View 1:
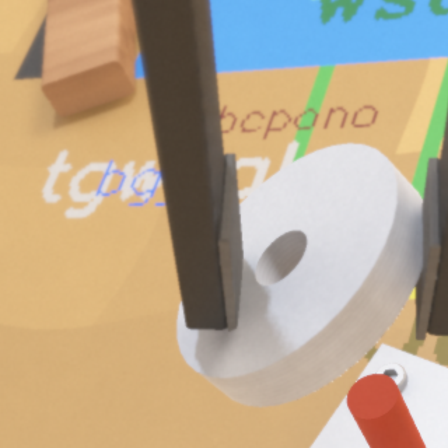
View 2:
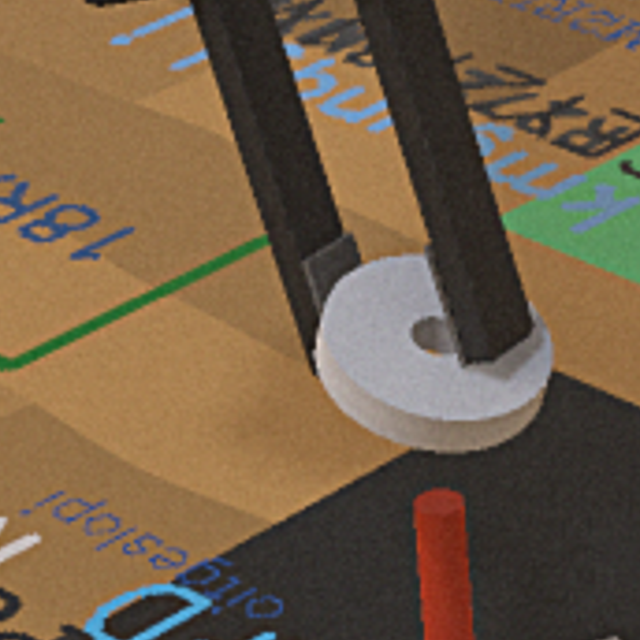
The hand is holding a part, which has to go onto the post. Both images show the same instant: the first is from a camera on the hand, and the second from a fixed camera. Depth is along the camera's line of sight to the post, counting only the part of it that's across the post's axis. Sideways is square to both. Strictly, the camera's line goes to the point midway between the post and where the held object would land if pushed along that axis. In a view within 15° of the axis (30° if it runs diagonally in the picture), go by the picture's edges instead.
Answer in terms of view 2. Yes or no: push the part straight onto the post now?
No. Swing the part's upper end 14° left and 16° away from the camera, pivoting on its lower end. Move the part 0.0007 m away from the camera. Then slide it straight on.
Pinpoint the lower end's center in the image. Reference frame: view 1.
(316, 290)
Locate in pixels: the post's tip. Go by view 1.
(372, 396)
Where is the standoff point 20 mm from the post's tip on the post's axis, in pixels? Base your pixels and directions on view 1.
(316, 286)
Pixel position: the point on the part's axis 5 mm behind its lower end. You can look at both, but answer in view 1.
(284, 260)
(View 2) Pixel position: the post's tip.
(438, 502)
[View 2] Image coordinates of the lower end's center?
(429, 369)
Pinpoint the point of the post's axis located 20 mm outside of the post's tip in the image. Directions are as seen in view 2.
(427, 357)
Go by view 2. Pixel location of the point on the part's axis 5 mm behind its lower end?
(437, 339)
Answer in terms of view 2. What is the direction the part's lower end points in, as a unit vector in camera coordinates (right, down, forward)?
[-0.25, 0.66, 0.71]
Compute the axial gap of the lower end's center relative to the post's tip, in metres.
0.0188
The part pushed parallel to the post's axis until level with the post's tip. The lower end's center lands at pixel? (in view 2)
(439, 505)
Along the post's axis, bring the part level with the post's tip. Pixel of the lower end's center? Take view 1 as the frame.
(368, 392)
